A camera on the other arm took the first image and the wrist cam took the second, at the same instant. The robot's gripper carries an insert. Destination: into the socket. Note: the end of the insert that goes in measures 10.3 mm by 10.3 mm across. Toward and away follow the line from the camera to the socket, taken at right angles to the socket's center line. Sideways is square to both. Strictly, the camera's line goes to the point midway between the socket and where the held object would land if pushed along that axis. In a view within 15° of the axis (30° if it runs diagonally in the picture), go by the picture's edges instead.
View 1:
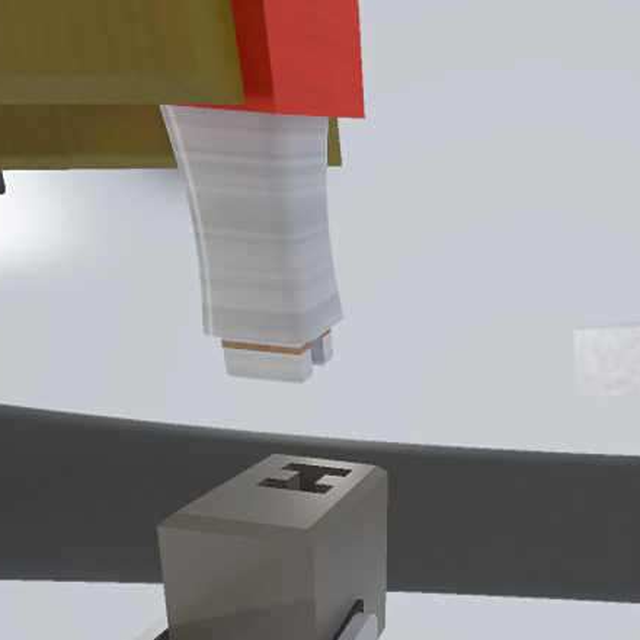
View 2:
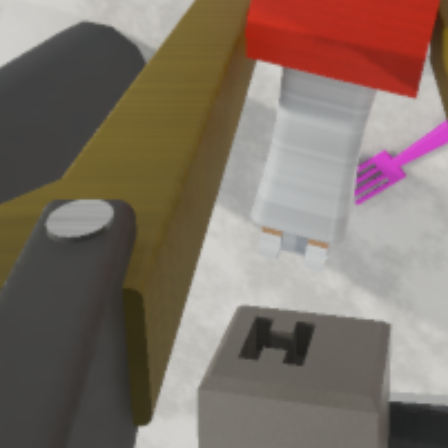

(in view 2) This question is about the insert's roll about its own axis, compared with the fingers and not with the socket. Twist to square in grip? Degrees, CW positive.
-7°
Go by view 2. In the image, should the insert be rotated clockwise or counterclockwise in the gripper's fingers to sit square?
counterclockwise
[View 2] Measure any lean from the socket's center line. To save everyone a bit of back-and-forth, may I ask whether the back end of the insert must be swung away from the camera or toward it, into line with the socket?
Away
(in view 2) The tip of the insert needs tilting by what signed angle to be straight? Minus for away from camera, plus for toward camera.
+2°
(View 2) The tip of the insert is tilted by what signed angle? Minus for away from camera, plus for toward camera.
-2°
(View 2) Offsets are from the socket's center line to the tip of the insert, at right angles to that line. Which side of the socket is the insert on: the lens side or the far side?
the lens side
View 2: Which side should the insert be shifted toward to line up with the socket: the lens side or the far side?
the far side
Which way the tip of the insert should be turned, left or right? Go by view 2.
It should be turned to the right.
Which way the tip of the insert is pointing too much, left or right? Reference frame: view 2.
It points too much to the left.
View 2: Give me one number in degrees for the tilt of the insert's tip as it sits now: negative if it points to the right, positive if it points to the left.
+11°
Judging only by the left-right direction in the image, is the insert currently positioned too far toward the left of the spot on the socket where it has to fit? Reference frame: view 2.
No
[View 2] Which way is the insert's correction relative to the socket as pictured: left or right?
Left
